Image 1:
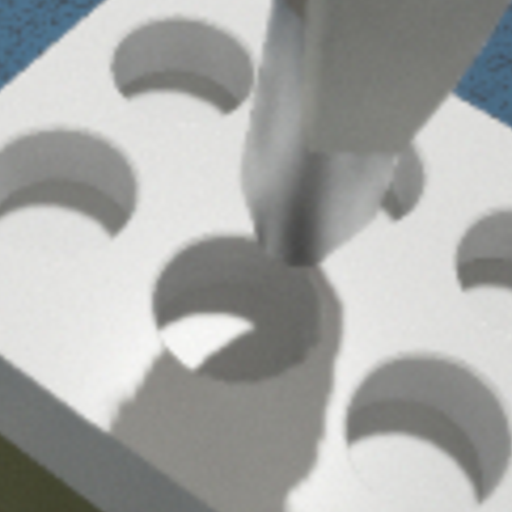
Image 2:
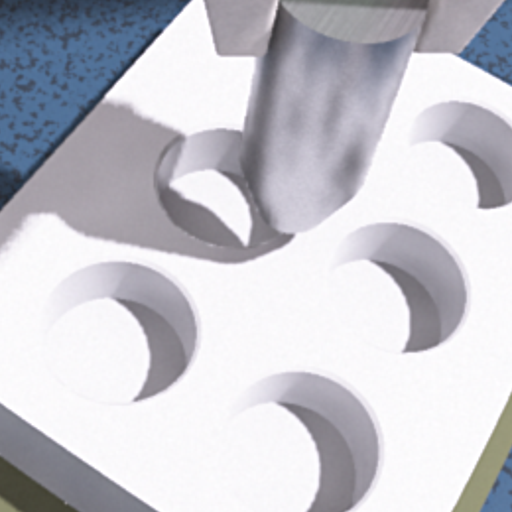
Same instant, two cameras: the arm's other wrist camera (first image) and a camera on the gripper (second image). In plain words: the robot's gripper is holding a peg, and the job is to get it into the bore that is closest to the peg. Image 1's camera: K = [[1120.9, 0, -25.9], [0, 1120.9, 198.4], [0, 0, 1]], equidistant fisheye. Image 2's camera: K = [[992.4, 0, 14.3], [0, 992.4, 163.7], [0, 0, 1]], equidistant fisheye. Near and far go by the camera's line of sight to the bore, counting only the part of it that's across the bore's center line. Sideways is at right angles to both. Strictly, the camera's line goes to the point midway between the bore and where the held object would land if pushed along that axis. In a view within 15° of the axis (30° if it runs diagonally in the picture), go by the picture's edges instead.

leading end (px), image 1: (296, 230)
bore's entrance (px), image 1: (237, 303)
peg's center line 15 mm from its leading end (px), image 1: (314, 171)
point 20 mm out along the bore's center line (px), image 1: (255, 225)
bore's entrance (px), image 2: (229, 183)
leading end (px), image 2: (291, 201)
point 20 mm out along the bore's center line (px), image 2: (246, 114)
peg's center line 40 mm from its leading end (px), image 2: (335, 42)
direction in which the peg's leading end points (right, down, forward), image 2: [0.07, 0.58, 0.81]
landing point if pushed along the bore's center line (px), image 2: (283, 223)
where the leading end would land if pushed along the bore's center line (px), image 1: (289, 257)
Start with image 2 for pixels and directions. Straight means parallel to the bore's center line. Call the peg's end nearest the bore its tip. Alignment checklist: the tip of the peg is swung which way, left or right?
right
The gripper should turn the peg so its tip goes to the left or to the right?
So the tip goes to the left.
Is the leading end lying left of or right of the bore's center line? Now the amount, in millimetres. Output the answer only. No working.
right, 11 mm
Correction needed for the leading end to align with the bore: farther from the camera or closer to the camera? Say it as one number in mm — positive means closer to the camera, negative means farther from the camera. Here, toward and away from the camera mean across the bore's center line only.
-5
